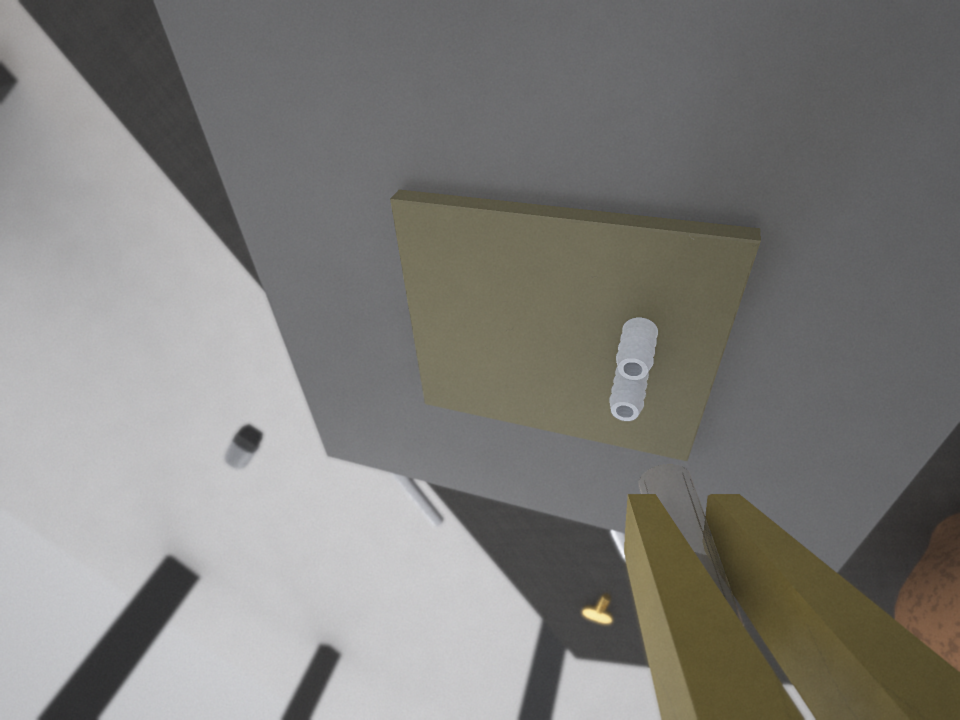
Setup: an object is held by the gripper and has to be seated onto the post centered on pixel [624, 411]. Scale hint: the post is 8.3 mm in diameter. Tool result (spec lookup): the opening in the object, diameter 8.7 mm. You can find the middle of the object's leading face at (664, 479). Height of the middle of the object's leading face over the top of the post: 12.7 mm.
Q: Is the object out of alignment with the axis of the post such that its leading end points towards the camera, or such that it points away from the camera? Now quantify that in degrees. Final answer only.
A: 0 degrees

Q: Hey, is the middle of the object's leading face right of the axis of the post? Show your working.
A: Leading end at (664, 479), post at (624, 411)
Gap along the axis ≈ 12.7 mm
Pushed straight on, it lands at (668, 437)
Its miss has a component of 47.2 px right
Scale that way ≈ 4.36 px/mm
Offset = 47.2 / 4.36 = 10.8 mm
=> yes

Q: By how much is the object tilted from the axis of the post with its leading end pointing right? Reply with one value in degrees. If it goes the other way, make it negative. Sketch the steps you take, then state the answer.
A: Leading end at (664, 479)
10 mm back along its center line: (675, 517)
If it were straight, that would be at (660, 516)
The difference has a component of 16.1 px right
At about 5.03 px/mm, that's 16.1 / 5.03 = 3.2 mm
Its back end leans asin(3.2 / 10) = 19° that way, so its leading end points left
=> -19

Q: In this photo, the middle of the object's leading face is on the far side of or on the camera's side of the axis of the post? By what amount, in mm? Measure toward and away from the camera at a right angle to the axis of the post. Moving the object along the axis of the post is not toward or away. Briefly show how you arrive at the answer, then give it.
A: Leading end at (664, 479), post at (624, 411)
Gap along the axis ≈ 12.7 mm
Pushed straight on, it lands at (668, 437)
Its miss has a component of 18.0 px away from the camera
Scale that way ≈ 2.81 px/mm
Offset = 18.0 / 2.81 = 6.4 mm
=> far side, 6.4 mm

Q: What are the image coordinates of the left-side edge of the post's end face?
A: (611, 409)

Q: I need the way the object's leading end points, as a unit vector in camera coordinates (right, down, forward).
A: [0.00, -0.66, 0.75]

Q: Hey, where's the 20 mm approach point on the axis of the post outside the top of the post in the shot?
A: (612, 478)

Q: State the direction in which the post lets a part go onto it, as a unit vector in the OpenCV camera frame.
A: [0.32, -0.65, 0.69]
